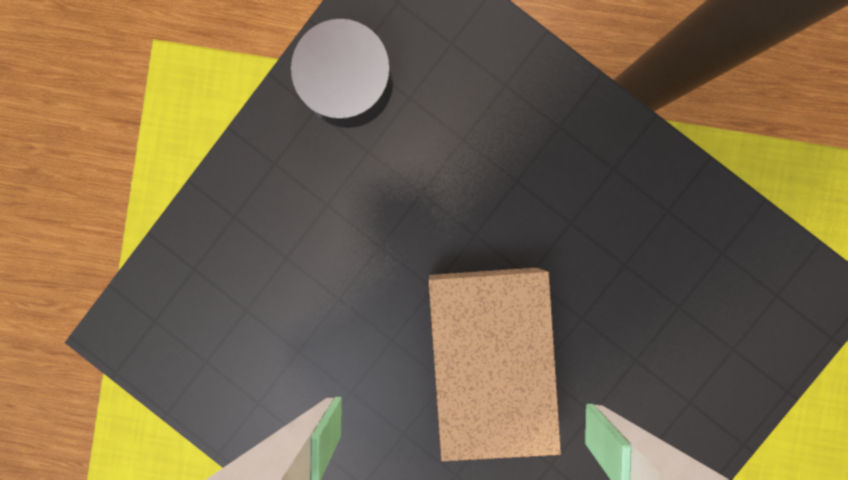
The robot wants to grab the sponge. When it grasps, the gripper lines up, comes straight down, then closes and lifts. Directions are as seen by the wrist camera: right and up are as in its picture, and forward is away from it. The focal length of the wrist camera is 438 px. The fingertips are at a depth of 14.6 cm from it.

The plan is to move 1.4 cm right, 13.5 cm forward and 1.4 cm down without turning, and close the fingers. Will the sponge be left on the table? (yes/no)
yes
